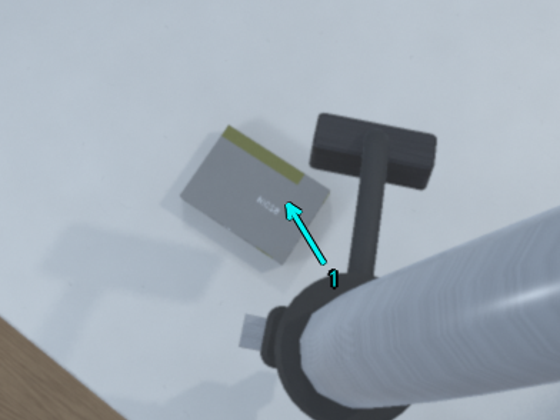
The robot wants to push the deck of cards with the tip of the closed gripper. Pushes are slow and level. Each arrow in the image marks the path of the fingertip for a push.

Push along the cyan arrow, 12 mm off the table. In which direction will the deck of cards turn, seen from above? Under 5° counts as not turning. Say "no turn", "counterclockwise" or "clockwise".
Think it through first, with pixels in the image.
The push goes from [323, 262] to [288, 205].
In the image, it goes mostly up.
The center of mass is at [255, 194].
The push's line passes right of the center of mass.
Pushing up, right of the center of mass, turns it counterclockwise.
Answer: counterclockwise
